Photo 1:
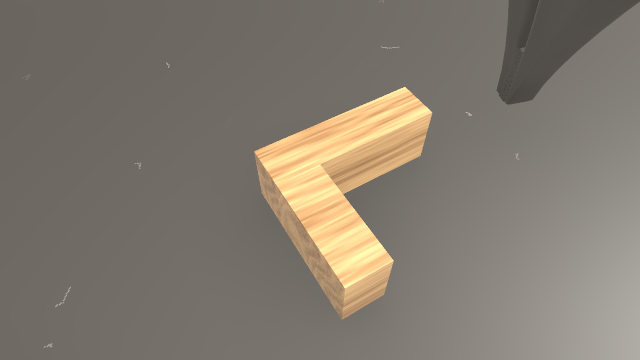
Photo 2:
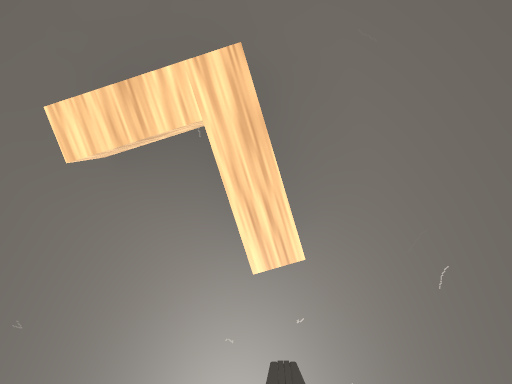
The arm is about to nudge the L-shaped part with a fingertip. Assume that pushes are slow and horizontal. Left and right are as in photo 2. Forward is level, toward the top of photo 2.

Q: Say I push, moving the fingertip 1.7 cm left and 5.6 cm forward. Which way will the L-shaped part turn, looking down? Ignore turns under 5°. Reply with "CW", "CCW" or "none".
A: none

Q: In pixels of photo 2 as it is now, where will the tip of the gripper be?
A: [239, 241]

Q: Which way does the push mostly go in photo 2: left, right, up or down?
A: up

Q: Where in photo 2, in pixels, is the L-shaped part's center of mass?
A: [206, 144]

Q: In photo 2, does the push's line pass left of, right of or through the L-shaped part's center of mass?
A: Through it
